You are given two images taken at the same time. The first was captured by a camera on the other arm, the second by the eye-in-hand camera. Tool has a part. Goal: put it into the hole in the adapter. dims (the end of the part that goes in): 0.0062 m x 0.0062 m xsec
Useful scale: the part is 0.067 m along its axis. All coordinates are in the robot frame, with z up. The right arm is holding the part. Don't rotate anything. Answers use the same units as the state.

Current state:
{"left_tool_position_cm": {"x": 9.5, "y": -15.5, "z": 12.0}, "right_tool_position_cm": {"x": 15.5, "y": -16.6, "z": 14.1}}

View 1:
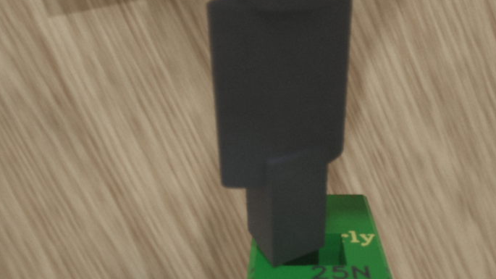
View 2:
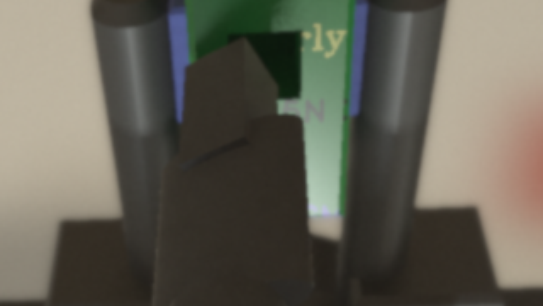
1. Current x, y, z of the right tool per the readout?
{"x": 15.5, "y": -16.6, "z": 14.1}
